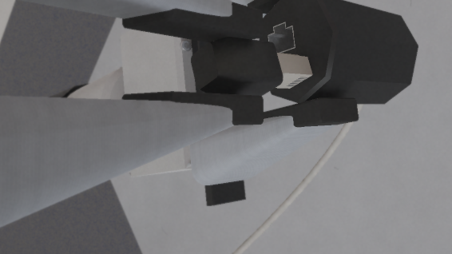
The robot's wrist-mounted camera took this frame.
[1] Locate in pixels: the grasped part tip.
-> (299, 72)

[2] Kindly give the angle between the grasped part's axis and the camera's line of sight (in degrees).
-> 45

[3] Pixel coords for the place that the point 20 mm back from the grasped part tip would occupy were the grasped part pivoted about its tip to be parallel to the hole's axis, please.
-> (252, 69)

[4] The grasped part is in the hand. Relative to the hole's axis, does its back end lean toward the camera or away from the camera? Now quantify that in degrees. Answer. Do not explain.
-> 0°

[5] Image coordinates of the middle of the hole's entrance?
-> (281, 41)

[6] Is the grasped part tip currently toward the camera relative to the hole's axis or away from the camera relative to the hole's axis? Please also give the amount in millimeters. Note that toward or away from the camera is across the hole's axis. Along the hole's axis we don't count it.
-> 10.5 mm toward

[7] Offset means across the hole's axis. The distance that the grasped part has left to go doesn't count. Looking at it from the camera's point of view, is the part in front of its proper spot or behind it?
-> front

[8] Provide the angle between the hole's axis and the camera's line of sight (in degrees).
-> 47

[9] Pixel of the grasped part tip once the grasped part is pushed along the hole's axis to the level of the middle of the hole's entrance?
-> (299, 72)

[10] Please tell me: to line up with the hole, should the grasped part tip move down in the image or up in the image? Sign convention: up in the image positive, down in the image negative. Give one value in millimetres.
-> 10.2

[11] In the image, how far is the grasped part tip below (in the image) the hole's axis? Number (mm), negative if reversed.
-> 10.2

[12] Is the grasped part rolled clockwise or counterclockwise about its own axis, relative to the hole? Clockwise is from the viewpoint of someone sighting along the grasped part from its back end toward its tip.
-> Counterclockwise

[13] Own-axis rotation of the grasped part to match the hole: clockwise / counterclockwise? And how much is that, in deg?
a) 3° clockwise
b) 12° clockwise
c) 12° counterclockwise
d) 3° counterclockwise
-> b
